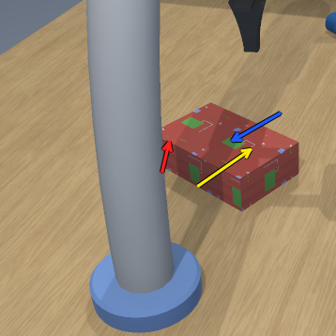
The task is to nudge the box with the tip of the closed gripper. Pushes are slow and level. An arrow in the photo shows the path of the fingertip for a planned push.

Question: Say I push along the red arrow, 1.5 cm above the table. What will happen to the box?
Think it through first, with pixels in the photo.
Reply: The push goes from (162, 171) to (169, 142).
In the photo, it goes mostly up.
The center of mass is at (225, 153).
The push's line passes left of the center of mass.
Pushing up, left of the center of mass, turns it clockwise.
Answer: It slides, and turns clockwise by about 25° (seen from above).
